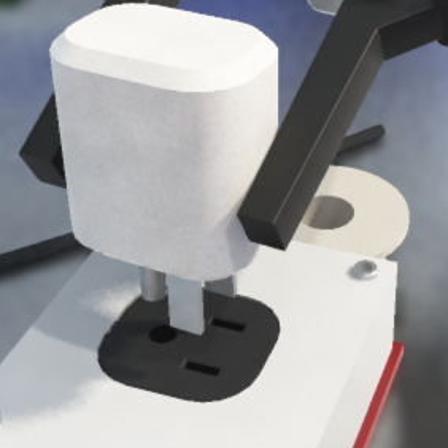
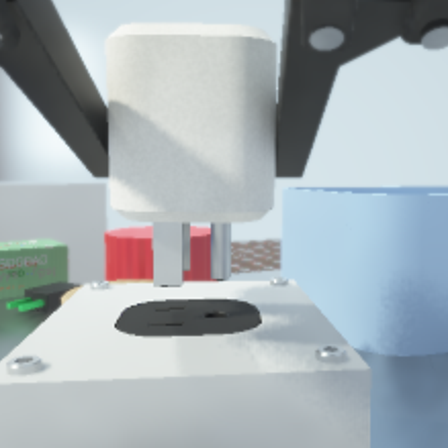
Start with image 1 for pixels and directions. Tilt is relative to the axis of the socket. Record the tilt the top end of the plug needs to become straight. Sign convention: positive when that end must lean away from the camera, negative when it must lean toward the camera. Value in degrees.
-5°
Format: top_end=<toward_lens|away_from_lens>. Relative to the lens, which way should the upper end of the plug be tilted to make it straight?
top_end=toward_lens
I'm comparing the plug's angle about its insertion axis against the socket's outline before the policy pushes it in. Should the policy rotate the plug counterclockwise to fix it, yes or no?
Yes.
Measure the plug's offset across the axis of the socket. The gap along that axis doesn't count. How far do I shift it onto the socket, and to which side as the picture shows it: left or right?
1 mm to the right
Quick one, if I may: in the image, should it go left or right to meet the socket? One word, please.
right
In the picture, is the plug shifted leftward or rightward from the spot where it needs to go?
It's shifted leftward.
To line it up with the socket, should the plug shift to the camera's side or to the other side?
the camera's side
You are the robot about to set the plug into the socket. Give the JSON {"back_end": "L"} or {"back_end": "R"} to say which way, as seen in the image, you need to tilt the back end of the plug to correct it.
{"back_end": "L"}
